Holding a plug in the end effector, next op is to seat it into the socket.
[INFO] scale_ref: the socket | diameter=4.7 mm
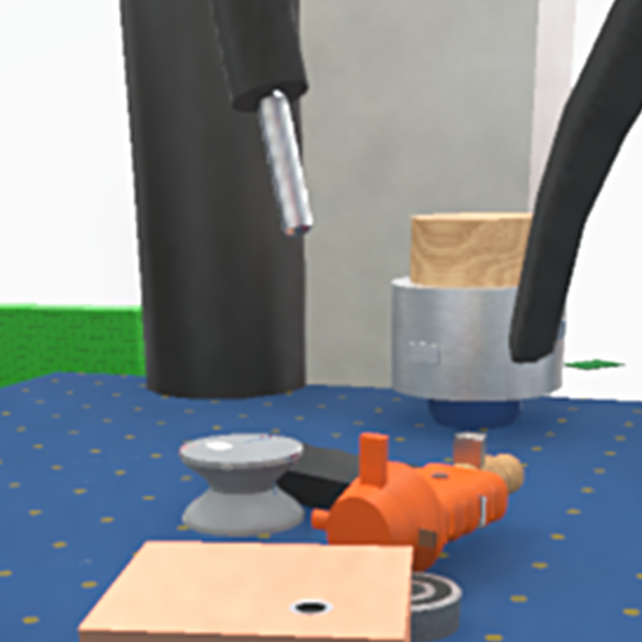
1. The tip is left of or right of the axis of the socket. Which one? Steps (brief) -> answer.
Tip at [299, 233], socket at [310, 607]
Gap along the axis ≈ 53.1 mm
Pushed straight in, it lands at [304, 603]
Its miss has a component of 6.3 px left
Scale that way ≈ 6.65 px/mm
Offset = 6.3 / 6.65 = 0.9 mm
=> left
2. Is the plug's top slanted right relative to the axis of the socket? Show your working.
Tip at [299, 233]
20 mm back along its center line: [267, 81]
If it were straight, that would be at [296, 69]
The difference has a component of 30.1 px left
At about 7.69 px/mm, that's 30.1 / 7.69 = 3.9 mm
Its top leans asin(3.9 / 20) = 11° that way, so its tip points right
=> no
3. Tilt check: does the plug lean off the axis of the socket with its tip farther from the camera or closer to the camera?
closer
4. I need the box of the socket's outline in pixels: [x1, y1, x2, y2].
[295, 602, 326, 613]
